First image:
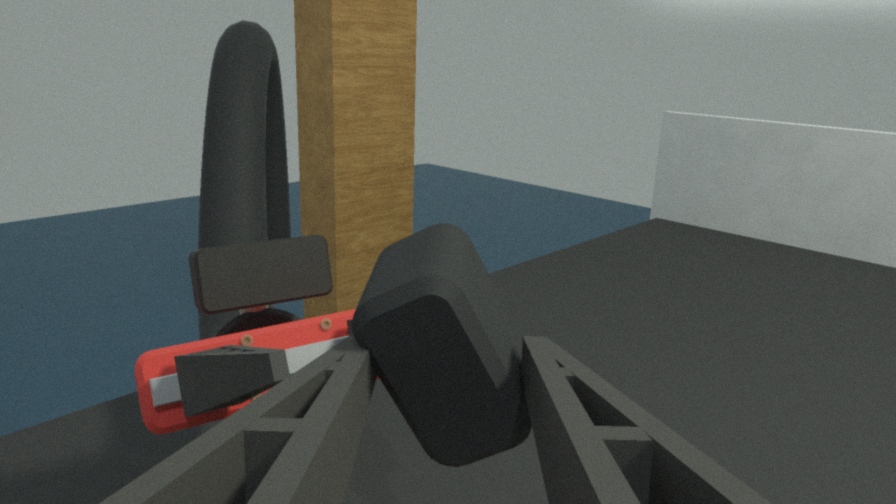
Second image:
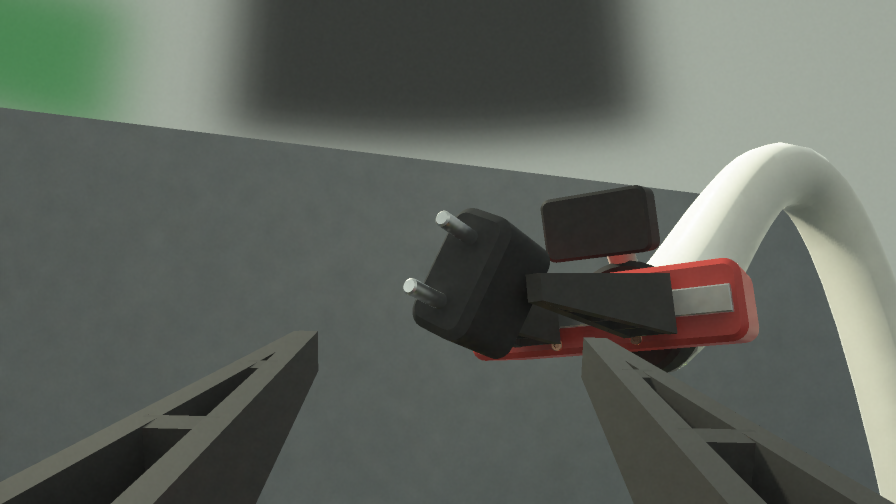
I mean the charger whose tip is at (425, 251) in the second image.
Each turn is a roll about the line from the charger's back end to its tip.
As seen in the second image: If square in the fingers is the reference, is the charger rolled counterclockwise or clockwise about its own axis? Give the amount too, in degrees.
28° clockwise
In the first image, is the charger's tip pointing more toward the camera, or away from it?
Away
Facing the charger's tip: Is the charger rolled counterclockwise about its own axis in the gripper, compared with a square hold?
No
